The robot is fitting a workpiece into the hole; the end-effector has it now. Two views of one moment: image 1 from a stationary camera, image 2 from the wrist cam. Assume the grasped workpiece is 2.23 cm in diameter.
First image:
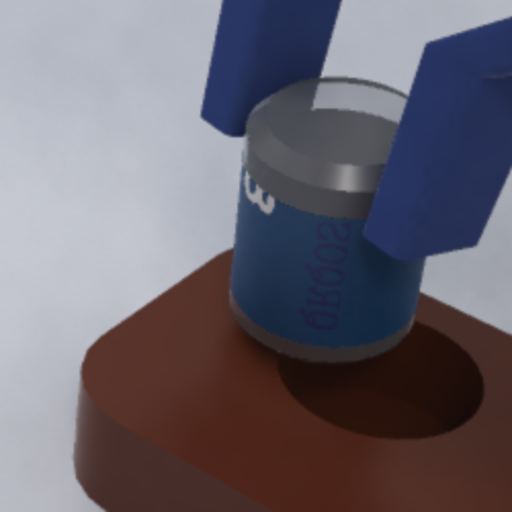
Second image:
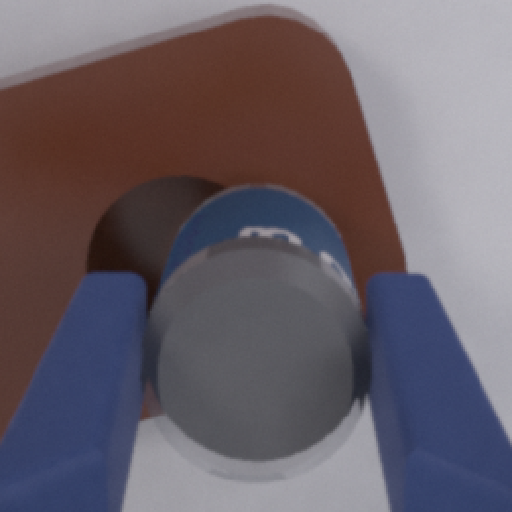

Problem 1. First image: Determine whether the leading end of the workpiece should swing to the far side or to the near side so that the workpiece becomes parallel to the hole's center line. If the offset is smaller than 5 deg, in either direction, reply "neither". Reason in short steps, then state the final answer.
Leading end at (319, 315)
20 mm back along its center line: (339, 179)
If it were straight, that would be at (346, 175)
The difference has a component of 4.6 px to the near side
At about 4.51 px/mm, that's 4.6 / 4.51 = 1.0 mm
Its back end leans asin(1.0 / 20) = 3° that way, so its leading end points to the far side
Answer: neither
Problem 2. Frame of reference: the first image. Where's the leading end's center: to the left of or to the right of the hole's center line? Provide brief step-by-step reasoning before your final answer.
Leading end at (319, 315), hole at (380, 372)
Gap along the axis ≈ 2.3 mm
Pushed straight in, it lands at (317, 330)
Its miss has a component of 70.2 px left
Scale that way ≈ 8.39 px/mm
Offset = 70.2 / 8.39 = 8.4 mm
Answer: left
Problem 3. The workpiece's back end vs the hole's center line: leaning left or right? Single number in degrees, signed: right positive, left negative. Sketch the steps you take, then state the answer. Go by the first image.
Leading end at (319, 315)
20 mm back along its center line: (339, 179)
If it were straight, that would be at (346, 175)
The difference has a component of 5.9 px left
At about 8.82 px/mm, that's 5.9 / 8.82 = 0.7 mm
Its back end leans asin(0.7 / 20) = 2° that way, so its leading end points right
Answer: -2
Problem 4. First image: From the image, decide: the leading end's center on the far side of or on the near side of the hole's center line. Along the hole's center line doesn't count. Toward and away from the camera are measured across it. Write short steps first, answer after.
The first image: leading end at (319, 315), hole at (380, 372)
The second image: leading end at (258, 267), hole at (180, 269)
Let g be the gap along the axis, d the offset away from the first image's camera, and s the offset to the right in the first image
s ≈ -8.4 mm
In the first image it looks 5.3 mm out along the axis: 0.8 g + 0.6 d + 0.01 s = 5.3
In the second image it looks 9.7 mm across the axis (right is positive): 0.82 d - 0.57 s = 9.7
Solving: g = 2.2 mm, d = 6.0 mm
Answer: far side
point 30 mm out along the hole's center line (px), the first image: (427, 156)
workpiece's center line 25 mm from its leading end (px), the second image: (255, 360)
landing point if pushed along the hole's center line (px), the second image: (258, 260)
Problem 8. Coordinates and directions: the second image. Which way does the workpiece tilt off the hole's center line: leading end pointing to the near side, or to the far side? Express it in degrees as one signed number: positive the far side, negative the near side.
3
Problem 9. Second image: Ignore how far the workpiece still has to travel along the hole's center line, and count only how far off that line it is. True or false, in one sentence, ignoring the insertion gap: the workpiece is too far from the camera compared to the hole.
False, it is not too far from the camera.
